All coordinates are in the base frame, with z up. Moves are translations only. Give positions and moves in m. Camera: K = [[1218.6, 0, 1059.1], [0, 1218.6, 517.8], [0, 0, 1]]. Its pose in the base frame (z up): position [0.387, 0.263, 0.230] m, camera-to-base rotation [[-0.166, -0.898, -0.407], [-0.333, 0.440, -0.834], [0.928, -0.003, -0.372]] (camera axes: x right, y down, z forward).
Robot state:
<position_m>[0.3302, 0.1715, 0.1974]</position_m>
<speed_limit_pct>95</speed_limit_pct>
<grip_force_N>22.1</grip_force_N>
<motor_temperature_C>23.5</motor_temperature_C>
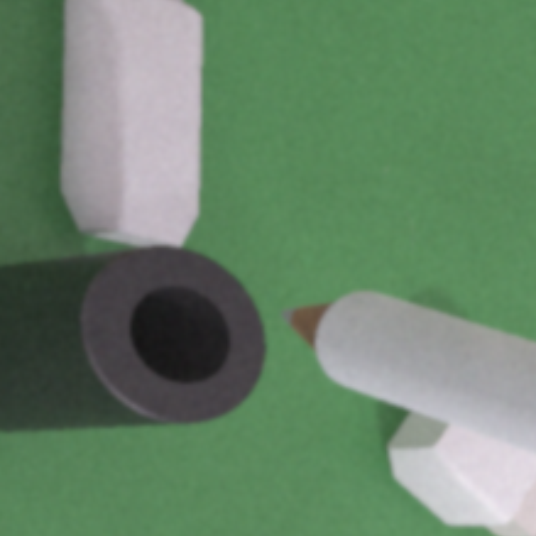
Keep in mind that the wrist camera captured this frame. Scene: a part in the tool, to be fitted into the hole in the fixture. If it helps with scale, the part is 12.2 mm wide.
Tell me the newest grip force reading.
22.1 N
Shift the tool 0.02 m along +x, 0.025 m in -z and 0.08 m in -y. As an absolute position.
[0.3502, 0.0915, 0.1724]
